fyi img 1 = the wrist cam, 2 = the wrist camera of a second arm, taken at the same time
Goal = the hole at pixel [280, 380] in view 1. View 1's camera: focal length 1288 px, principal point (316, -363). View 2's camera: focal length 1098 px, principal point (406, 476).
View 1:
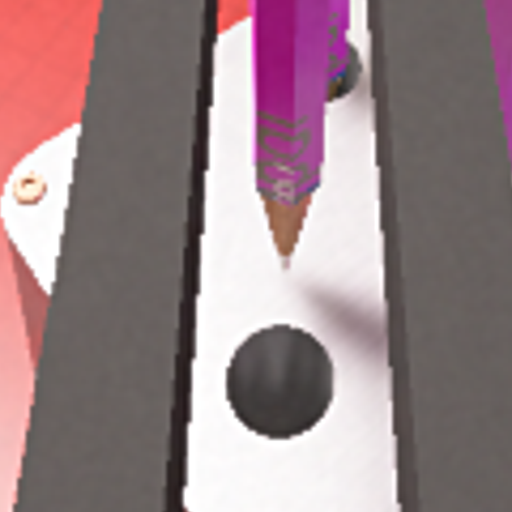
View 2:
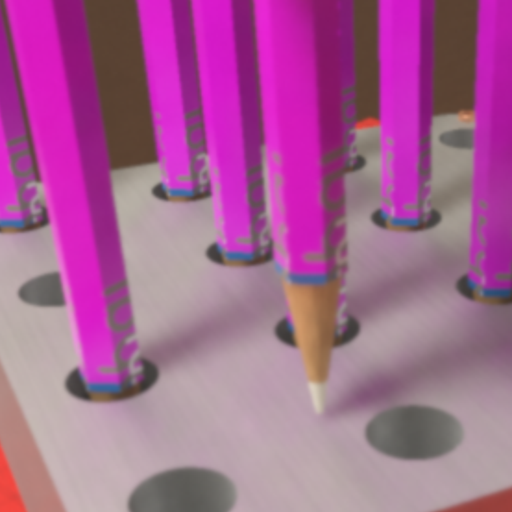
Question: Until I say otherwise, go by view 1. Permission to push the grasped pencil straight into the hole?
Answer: Not yet. Move the grasped pencil 14.4 mm nearer to the camera. Then guide it straight in.
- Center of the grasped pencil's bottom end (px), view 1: (285, 268)
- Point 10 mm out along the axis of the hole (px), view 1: (281, 340)
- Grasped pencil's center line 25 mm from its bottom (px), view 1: (286, 161)
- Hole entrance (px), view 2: (414, 431)
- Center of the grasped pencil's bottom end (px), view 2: (319, 411)
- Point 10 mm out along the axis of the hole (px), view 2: (415, 372)
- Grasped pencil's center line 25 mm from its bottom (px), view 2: (310, 255)
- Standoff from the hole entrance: 1.4 mm
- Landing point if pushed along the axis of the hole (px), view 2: (320, 419)
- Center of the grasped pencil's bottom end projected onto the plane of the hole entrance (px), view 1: (285, 273)
